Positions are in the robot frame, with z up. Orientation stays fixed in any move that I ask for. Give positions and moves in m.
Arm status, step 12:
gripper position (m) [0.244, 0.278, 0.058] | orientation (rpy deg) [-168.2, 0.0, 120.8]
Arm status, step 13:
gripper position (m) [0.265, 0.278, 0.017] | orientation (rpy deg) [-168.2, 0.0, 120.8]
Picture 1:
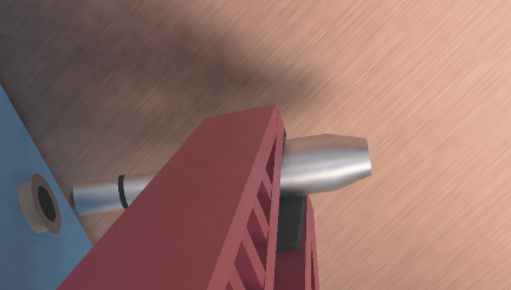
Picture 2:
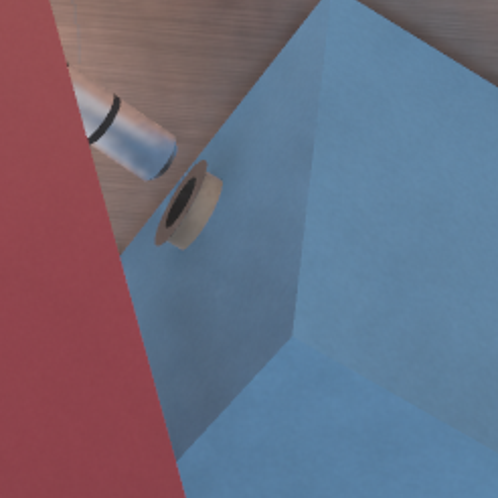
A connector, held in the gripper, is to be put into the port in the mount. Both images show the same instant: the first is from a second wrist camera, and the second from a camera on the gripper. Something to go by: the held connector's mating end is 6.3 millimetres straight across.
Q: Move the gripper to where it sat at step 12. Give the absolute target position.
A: [0.244, 0.278, 0.058]
